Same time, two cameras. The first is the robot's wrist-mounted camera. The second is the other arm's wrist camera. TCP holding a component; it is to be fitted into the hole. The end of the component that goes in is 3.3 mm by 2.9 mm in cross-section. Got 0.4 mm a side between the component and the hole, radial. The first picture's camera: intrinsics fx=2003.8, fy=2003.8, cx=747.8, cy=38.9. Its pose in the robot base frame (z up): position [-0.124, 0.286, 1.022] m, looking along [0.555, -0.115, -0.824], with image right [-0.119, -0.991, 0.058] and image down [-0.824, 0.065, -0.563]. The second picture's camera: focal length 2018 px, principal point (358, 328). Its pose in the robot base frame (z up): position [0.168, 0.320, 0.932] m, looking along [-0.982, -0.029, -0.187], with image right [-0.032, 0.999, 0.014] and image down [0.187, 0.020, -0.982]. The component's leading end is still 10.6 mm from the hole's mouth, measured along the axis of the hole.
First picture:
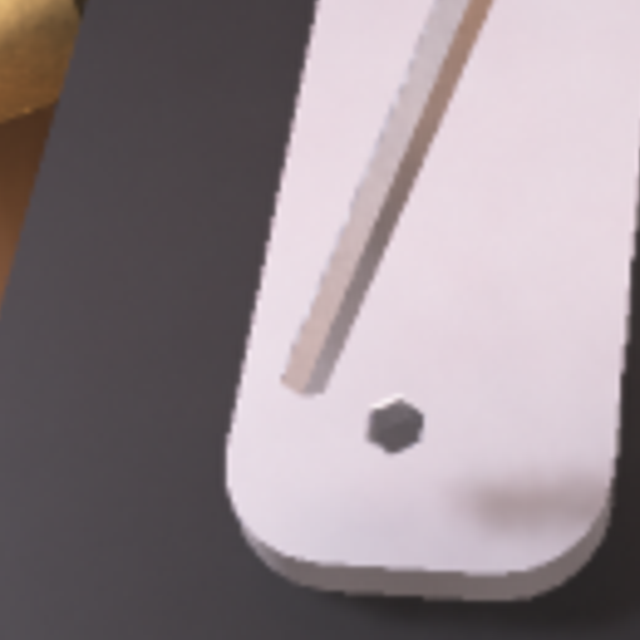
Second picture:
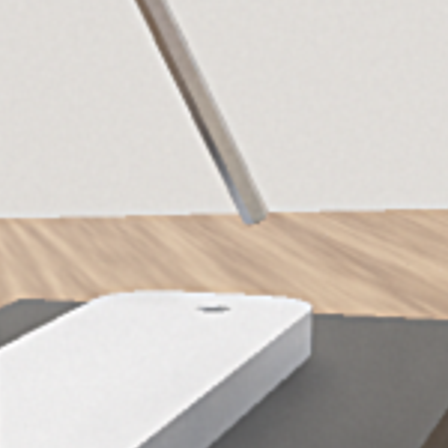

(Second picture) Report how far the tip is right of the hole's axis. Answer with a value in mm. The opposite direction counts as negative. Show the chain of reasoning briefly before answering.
Tip at (257, 218), hole at (212, 308)
Gap along the axis ≈ 10.6 mm
Pushed straight in, it lands at (256, 307)
Its miss has a component of 43.8 px right
Scale that way ≈ 8.47 px/mm
Offset = 43.8 / 8.47 = 5.2 mm
So: 5.2
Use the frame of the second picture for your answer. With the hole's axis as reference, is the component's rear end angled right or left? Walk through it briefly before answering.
Tip at (257, 218)
20 mm back along its center line: (185, 71)
If it were straight, that would be at (258, 47)
The difference has a component of 72.2 px left
At about 8.76 px/mm, that's 72.2 / 8.76 = 8.2 mm
Its rear end leans asin(8.2 / 20) = 24° that way, so its tip points right
So: left
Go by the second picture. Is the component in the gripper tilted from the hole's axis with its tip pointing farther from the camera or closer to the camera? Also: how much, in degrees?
17° farther
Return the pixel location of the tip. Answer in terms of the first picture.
(302, 380)
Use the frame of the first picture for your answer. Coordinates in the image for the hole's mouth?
(396, 424)
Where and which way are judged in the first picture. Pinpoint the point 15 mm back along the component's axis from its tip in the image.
(373, 215)
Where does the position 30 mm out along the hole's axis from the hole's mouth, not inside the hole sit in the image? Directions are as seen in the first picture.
(351, 213)
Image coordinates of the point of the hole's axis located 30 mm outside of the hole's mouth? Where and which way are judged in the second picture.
(213, 52)
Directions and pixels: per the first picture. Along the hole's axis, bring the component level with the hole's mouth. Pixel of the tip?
(322, 445)
